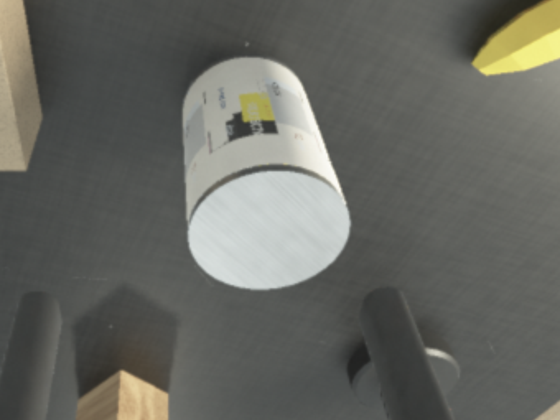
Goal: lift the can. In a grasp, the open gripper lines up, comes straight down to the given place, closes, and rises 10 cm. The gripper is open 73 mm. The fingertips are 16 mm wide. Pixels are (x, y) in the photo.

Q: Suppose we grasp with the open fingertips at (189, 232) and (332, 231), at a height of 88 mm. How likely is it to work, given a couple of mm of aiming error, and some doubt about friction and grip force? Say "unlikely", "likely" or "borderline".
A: borderline
